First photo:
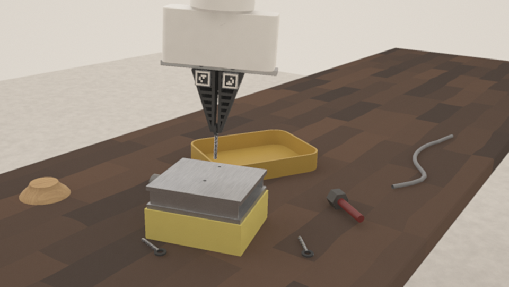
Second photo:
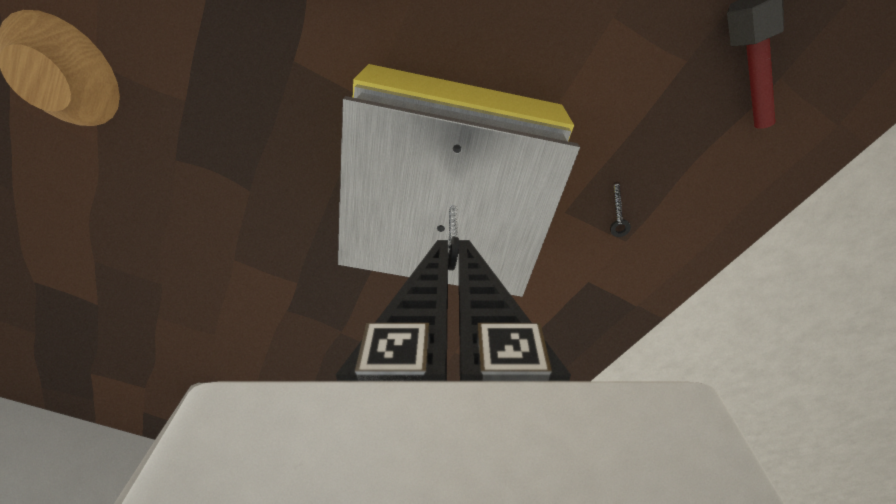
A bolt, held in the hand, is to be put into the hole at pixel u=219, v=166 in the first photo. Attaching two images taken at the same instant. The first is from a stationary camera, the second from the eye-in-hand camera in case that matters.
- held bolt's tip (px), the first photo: (215, 158)
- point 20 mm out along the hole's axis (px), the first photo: (219, 151)
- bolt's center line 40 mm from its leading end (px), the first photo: (216, 125)
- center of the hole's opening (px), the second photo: (457, 149)
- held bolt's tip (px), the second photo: (453, 208)
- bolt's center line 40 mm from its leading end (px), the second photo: (453, 259)
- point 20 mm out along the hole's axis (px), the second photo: (455, 166)
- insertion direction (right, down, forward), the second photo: [0.04, -0.58, 0.81]
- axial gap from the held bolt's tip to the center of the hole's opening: 18 mm
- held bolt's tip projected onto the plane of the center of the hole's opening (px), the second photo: (454, 190)
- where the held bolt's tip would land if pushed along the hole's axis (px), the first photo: (215, 173)
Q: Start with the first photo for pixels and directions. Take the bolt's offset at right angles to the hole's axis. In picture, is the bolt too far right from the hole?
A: No
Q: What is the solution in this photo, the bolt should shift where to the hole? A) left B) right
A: B
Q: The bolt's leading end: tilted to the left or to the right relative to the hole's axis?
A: left
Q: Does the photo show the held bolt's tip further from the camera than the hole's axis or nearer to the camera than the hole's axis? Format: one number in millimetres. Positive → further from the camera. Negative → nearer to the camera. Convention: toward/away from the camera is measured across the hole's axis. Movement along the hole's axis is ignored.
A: -21
